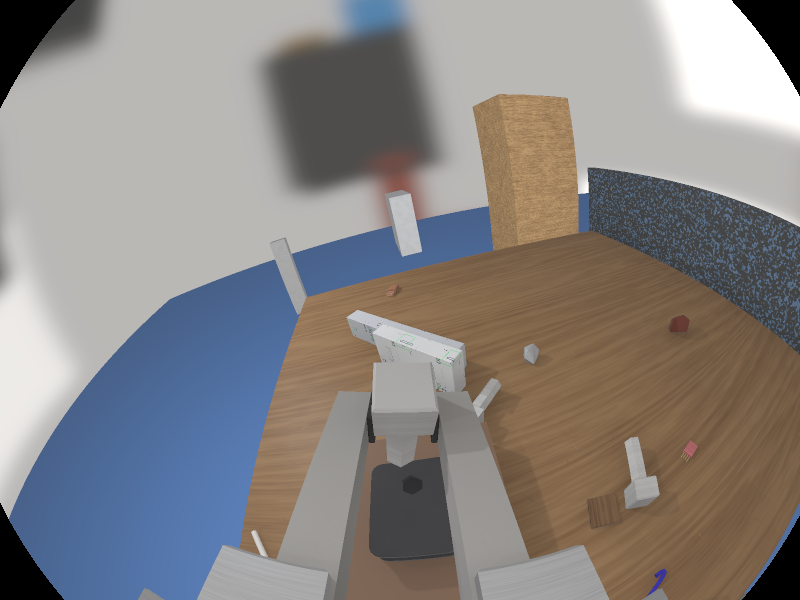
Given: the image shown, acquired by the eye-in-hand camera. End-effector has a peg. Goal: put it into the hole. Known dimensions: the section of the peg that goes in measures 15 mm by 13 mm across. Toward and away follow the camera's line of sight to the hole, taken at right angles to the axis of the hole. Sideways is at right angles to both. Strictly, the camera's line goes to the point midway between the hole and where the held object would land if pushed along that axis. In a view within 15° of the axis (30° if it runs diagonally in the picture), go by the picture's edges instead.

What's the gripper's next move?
Swing the peg's rear end 10° left and 12° farther from the camera, pivoting on its tip. Move the peg 1.2 mm left and 6.5 mm farther from the camera. Then guide it straight in.
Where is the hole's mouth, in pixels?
[412, 484]
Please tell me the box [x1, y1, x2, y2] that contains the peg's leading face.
[387, 441, 413, 466]
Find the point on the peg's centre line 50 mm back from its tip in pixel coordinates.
[403, 399]
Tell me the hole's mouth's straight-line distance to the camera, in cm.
19.4 cm
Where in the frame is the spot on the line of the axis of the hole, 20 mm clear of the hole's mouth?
[405, 471]
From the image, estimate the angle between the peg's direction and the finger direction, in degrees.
67°
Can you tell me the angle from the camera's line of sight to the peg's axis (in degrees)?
23°
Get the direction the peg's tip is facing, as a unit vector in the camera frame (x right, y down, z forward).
[-0.03, 0.80, 0.60]
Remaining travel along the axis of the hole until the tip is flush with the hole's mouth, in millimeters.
52.0 mm
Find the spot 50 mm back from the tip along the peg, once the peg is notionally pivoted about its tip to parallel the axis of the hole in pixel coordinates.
[371, 387]
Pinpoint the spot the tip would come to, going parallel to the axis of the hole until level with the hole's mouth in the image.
[417, 491]
